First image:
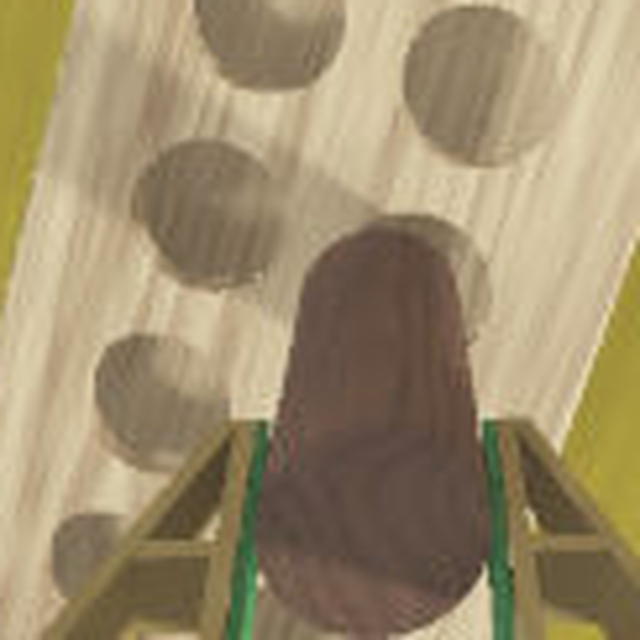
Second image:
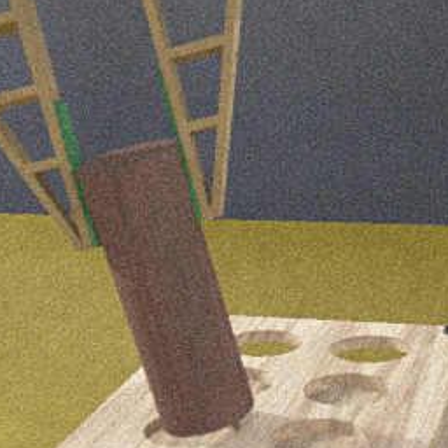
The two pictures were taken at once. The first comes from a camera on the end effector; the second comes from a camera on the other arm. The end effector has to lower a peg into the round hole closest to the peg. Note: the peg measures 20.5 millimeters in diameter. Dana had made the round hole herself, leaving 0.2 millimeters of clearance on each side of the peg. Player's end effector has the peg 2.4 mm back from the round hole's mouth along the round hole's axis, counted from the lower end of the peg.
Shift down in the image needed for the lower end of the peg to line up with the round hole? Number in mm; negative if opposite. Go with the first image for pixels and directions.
-1.5

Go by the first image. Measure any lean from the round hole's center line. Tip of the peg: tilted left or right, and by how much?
Left by 13°

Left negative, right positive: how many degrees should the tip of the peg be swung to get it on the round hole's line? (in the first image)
13°
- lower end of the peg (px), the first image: (380, 305)
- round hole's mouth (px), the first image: (412, 288)
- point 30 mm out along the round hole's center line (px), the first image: (355, 382)
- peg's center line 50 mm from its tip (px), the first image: (376, 489)
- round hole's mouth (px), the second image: (192, 428)
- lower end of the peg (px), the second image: (208, 414)
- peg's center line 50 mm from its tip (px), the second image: (139, 194)
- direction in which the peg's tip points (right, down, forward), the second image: [0.24, 0.89, 0.38]
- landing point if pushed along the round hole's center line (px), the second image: (209, 424)
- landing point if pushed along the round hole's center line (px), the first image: (384, 298)
